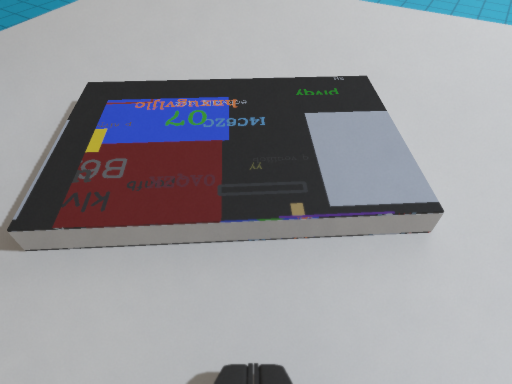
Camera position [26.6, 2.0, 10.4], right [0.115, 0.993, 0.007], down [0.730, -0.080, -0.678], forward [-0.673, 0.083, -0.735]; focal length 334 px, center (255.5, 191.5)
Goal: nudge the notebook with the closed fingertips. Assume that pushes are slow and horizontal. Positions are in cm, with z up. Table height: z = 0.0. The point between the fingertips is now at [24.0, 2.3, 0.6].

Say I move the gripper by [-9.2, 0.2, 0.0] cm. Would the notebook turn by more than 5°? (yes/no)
no

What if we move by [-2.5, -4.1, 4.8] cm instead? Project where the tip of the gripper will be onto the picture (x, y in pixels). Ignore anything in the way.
[40, 195]
